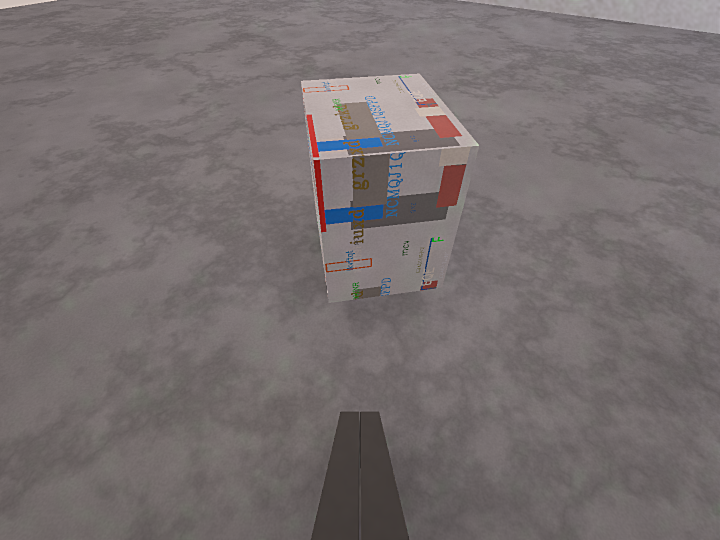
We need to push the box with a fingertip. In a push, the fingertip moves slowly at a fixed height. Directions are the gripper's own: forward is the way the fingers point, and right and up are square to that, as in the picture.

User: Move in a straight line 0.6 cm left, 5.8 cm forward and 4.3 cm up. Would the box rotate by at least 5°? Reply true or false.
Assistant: true

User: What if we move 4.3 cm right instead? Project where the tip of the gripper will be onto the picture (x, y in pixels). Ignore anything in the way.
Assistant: (493, 431)

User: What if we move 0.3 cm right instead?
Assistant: (369, 431)

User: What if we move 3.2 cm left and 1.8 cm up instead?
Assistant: (255, 378)

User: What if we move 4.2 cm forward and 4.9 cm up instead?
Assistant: (359, 260)

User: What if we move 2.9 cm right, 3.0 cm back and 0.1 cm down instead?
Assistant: (482, 515)
